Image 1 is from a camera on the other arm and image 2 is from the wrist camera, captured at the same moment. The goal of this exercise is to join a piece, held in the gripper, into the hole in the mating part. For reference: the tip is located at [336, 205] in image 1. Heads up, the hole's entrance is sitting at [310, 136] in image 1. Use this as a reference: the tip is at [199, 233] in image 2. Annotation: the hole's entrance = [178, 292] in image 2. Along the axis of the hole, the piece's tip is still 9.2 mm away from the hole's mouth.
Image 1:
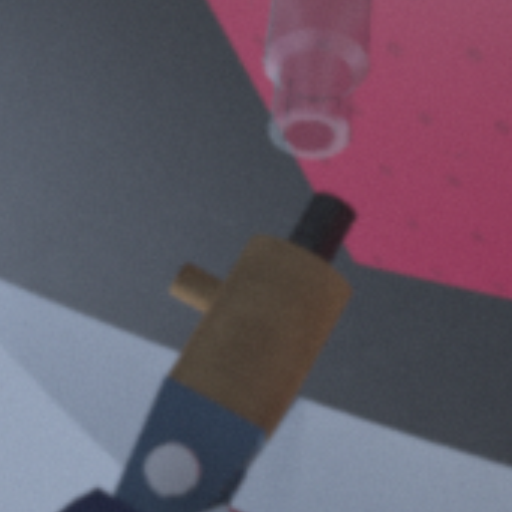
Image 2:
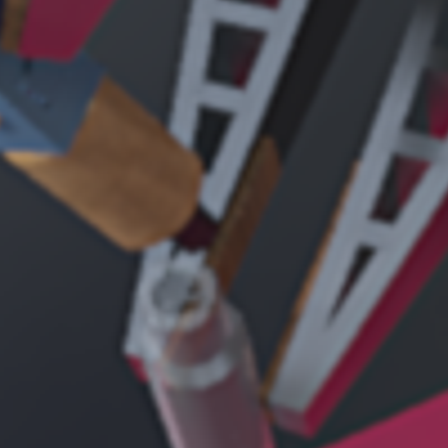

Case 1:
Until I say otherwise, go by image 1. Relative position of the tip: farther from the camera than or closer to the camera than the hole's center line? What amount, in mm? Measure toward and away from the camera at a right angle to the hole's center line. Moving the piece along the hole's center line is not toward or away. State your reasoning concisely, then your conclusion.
Image 1: tip at [336, 205], hole at [310, 136]
Image 2: tip at [199, 233], hole at [178, 292]
Let g be the gap along the axis, d the offset away from image 1's camera, and s the offset to the right in image 1
s ≈ 3.1 mm
In image 1 it looks 6.3 mm out along the axis: 0.8 g + 0.6 d - 0.01 s = 6.3
In image 2 it looks 4.6 mm out along the axis: 0.55 g - 0.66 d - 0.52 s = 4.6
Solving: g = 9.2 mm, d = -1.7 mm
=> Closer, 1.7 mm
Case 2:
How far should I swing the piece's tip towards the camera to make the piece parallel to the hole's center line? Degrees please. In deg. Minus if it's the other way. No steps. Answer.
-10
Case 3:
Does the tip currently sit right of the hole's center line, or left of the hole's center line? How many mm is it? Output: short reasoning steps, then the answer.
Tip at [336, 205], hole at [310, 136]
Gap along the axis ≈ 9.2 mm
Pushed straight in, it lands at [341, 128]
Its miss has a component of 30.3 px right
Scale that way ≈ 9.86 px/mm
Offset = 30.3 / 9.86 = 3.1 mm
=> Right, 3.1 mm
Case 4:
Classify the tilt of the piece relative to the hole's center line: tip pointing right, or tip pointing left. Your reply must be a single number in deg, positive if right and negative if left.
24
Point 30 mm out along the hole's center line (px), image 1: [284, 414]
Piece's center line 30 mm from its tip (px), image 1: [174, 482]
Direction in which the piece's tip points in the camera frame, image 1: [0.48, -0.76, 0.44]
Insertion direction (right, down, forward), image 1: [0.08, -0.77, 0.64]
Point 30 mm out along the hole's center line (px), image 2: [119, 103]
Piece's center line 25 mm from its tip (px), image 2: [30, 94]
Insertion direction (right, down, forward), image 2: [0.33, 0.59, 0.74]
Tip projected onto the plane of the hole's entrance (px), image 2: [213, 285]
